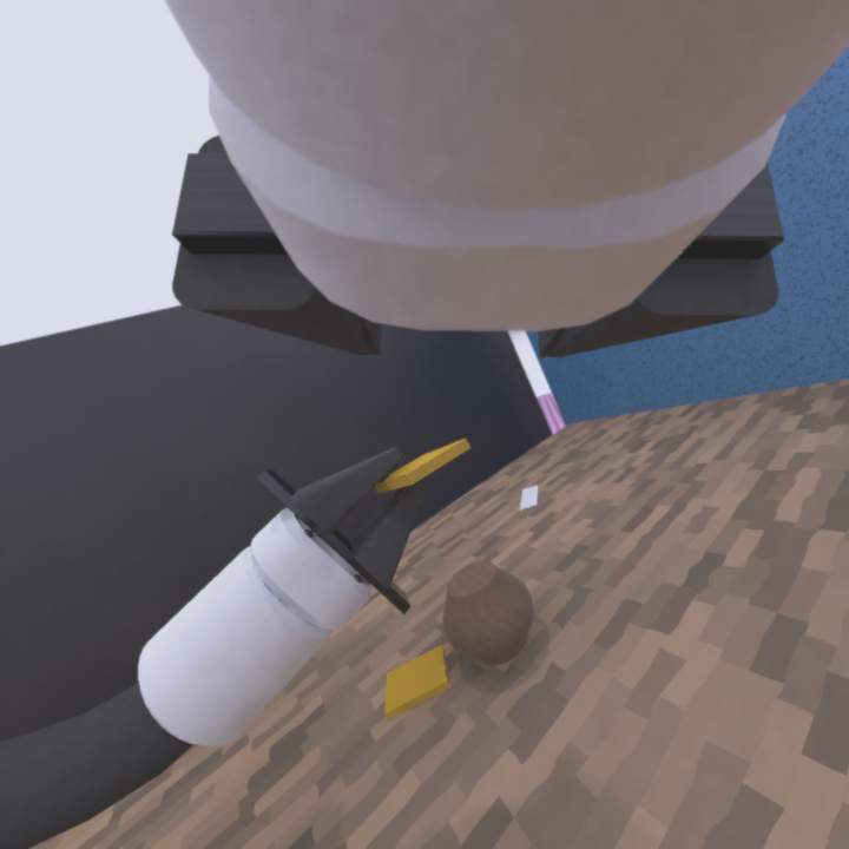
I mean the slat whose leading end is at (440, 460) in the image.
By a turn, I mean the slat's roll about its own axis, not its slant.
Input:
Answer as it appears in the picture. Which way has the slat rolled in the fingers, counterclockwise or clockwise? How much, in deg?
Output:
clockwise, 17°
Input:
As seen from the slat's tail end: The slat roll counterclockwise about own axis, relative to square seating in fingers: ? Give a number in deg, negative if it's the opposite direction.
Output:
17
